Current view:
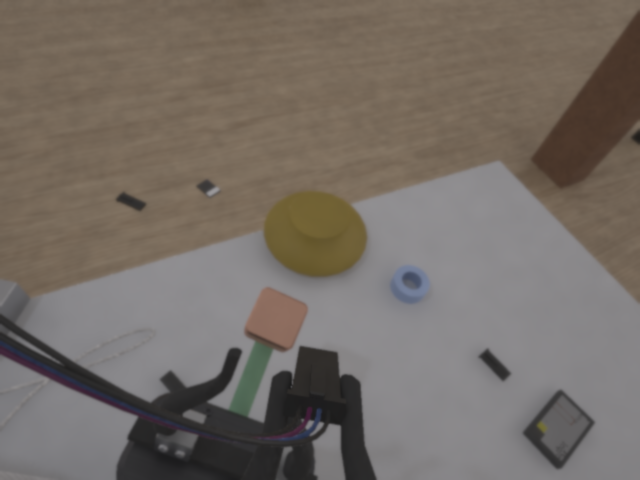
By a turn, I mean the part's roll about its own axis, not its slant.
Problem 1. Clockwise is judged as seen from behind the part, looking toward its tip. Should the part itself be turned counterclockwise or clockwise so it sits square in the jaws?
counterclockwise
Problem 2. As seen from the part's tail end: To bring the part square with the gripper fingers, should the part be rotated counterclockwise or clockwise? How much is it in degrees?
7 deg counterclockwise
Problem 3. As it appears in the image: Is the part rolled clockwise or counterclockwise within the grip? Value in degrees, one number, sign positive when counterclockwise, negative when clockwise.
-7
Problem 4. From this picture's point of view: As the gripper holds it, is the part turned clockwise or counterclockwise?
clockwise
